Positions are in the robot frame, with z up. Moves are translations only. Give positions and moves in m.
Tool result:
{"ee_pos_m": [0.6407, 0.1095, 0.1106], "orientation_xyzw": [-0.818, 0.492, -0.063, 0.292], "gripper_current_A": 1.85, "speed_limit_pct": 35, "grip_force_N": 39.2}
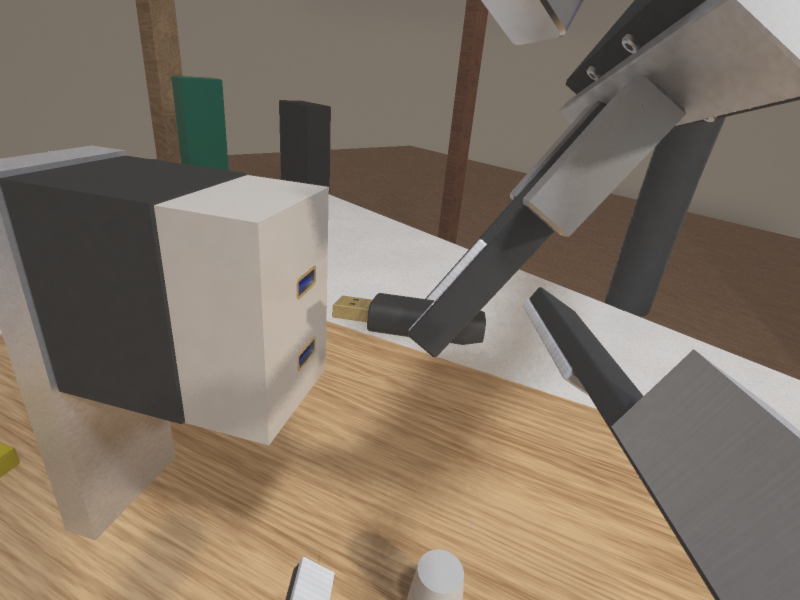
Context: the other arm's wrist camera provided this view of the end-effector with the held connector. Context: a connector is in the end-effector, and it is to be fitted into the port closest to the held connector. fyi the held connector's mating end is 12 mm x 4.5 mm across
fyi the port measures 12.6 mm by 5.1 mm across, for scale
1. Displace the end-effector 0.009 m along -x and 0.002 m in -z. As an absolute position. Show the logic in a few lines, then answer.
Now at [0.6407, 0.1095, 0.1106]
Move by [-0.0090, 0.0000, -0.0020]
x: 0.6407 - 0.0090 = 0.6317
y: 0.1095 + 0.0000 = 0.1095
z: 0.1106 - 0.0020 = 0.1086
Final answer: [0.6317, 0.1095, 0.1086]

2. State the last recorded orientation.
[-0.818, 0.492, -0.063, 0.292]
